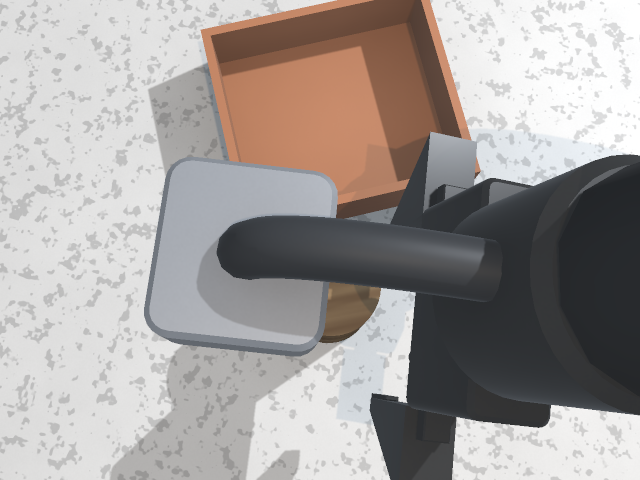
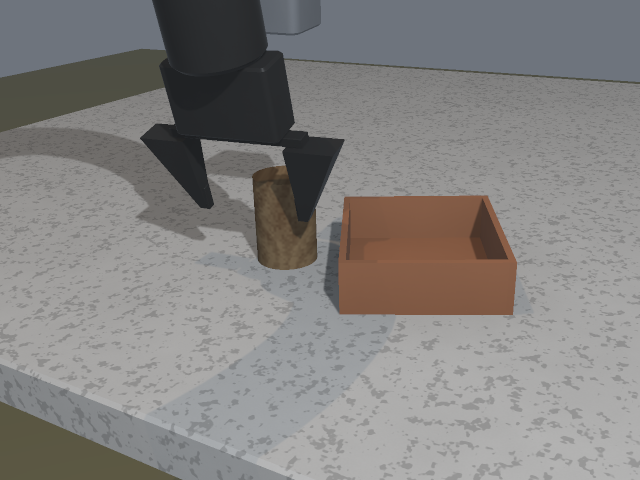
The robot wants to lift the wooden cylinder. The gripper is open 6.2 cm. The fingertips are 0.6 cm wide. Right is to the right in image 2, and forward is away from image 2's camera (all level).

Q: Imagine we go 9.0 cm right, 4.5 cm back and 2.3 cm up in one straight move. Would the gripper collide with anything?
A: No
